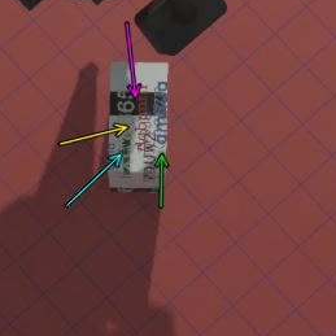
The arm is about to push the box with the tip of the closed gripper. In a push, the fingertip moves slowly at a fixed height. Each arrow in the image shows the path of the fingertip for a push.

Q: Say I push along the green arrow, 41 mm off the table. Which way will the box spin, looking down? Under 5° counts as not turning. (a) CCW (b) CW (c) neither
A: a

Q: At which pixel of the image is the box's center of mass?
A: (138, 129)

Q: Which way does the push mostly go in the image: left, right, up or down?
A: up

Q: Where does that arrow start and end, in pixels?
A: From (160, 207) to (161, 155)
